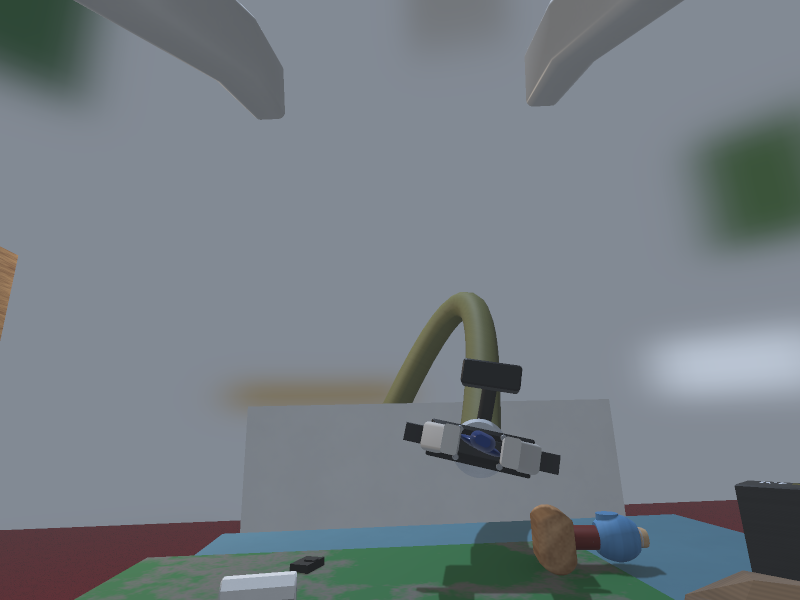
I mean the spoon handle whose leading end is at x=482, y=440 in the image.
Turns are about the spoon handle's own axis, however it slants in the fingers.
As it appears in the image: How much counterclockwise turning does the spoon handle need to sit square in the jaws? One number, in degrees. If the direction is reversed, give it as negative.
14

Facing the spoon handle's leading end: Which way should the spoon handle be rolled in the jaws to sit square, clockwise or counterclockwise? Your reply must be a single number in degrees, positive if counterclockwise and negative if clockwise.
14

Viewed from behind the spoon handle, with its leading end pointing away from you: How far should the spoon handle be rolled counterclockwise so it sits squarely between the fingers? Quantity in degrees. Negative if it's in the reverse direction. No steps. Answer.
-14

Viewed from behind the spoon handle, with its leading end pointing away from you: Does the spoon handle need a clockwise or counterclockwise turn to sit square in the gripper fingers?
clockwise
